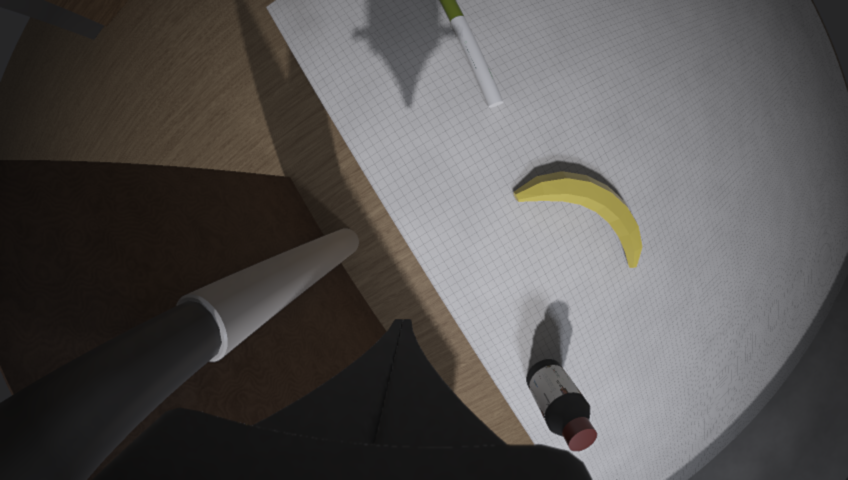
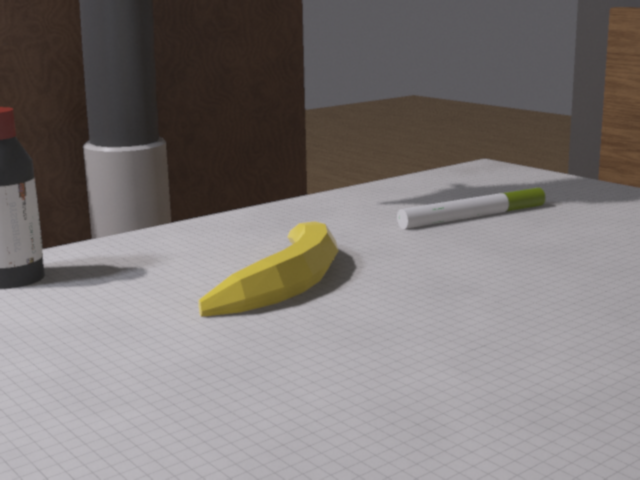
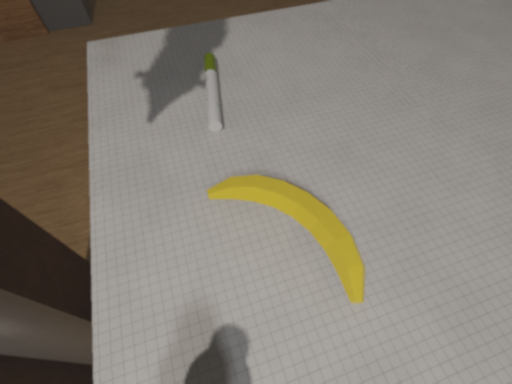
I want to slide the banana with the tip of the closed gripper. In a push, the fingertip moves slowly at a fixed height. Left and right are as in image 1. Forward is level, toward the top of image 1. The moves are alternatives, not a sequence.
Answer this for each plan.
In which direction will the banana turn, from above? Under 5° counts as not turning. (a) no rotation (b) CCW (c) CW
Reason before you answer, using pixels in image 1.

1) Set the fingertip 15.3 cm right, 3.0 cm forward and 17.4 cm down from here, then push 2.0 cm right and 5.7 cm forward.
Center of mass: (597, 207)
Path: (573, 224) to (591, 168)
Looking along the push, its line passes 2.0 cm left of the center of mass.
Pushing on the left turns it clockwise.
Answer: c

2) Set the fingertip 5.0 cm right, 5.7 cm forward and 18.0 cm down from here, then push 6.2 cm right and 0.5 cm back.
Center of mass: (597, 207)
Path: (471, 193) to (534, 200)
Looking along the push, its line passes 0.1 cm right of the center of mass.
That leaves almost no lever to turn it.
Answer: a
